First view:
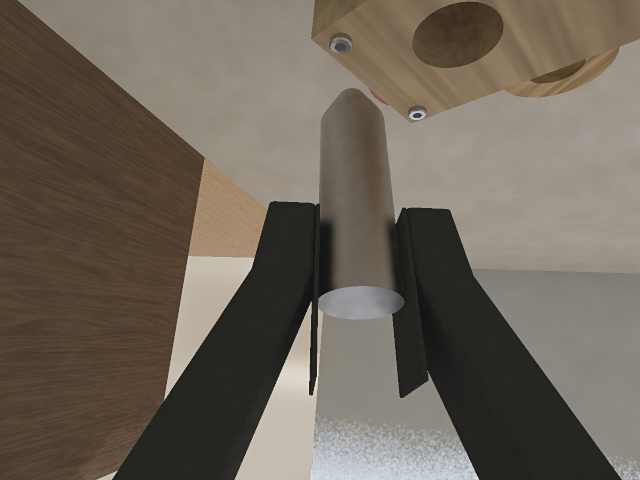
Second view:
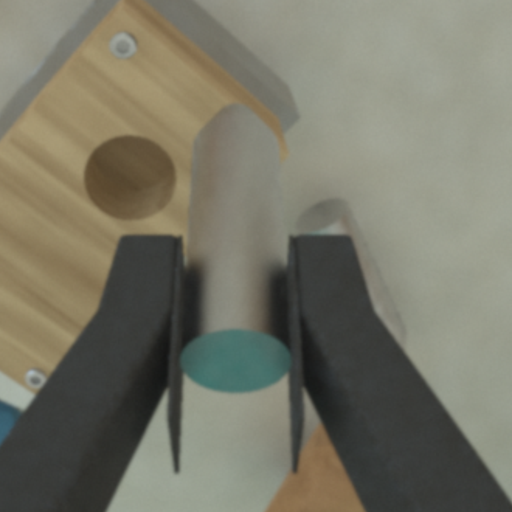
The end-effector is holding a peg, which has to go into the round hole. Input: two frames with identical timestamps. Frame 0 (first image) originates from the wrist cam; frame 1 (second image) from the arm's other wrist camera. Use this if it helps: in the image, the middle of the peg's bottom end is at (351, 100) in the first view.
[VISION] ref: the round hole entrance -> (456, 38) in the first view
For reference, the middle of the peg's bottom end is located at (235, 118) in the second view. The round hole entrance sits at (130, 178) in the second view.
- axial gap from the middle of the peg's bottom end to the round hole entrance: 0.86 cm
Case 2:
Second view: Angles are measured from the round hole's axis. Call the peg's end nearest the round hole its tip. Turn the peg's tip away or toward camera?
away
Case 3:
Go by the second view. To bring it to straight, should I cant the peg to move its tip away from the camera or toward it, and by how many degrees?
Tip away from the camera, 18°
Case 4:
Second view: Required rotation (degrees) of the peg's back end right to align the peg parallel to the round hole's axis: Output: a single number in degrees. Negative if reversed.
1
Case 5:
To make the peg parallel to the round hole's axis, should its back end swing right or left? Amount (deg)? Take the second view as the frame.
right, 1°
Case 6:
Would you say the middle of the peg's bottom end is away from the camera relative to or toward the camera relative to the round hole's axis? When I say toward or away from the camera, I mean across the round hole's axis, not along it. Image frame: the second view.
toward
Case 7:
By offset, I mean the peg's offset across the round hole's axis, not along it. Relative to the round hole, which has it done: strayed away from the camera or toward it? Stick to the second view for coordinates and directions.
toward
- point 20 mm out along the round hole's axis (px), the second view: (123, 217)
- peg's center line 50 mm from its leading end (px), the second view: (235, 304)
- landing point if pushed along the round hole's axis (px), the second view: (233, 106)
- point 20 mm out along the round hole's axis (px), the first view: (456, 109)
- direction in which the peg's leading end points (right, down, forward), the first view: [0.02, -0.85, 0.53]
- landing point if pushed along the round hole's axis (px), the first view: (352, 74)
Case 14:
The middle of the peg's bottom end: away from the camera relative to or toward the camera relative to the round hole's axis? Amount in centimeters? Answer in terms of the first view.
away, 1.09 cm
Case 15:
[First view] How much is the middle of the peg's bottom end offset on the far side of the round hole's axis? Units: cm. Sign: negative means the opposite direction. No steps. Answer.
1.09
